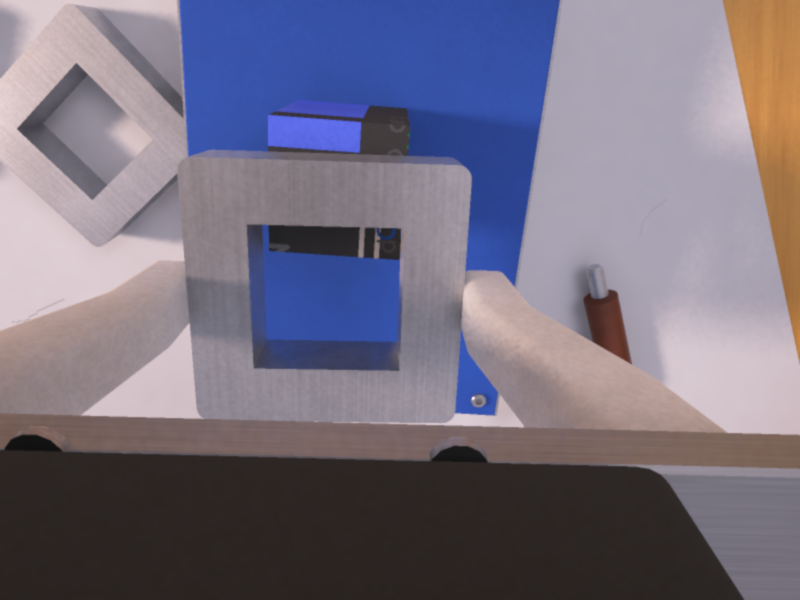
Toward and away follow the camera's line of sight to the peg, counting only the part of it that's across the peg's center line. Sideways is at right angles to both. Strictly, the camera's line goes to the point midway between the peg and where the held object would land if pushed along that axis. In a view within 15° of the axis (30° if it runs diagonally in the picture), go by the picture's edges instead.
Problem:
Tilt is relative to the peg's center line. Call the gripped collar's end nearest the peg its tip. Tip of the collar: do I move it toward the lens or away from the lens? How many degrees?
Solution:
Toward the lens, 4°
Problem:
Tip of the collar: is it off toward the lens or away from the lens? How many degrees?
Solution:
Away from the lens, 4°
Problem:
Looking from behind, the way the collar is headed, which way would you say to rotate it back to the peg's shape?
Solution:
Clockwise.
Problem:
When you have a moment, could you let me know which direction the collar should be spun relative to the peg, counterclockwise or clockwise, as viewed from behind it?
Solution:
Clockwise
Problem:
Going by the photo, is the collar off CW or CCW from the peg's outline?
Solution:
It's off 2° CCW.
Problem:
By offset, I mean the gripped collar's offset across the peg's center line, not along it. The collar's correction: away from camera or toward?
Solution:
Toward the camera.
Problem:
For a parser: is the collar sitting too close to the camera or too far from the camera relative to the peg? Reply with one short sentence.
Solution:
It is too far from the camera.
